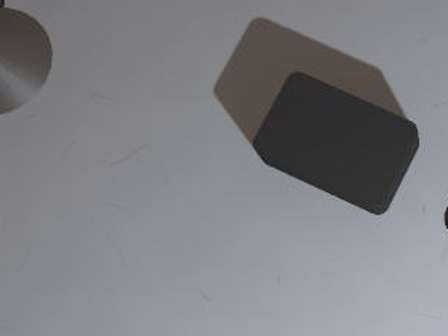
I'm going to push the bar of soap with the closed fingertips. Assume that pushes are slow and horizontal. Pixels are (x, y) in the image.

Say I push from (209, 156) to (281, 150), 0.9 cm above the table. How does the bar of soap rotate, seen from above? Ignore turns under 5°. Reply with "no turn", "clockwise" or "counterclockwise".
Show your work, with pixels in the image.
In the image, it goes mostly right.
The center of mass is at (337, 143).
The push's line passes through the center of mass.
Pushing right, through the center of mass, slides it with almost no turn.
Answer: no turn
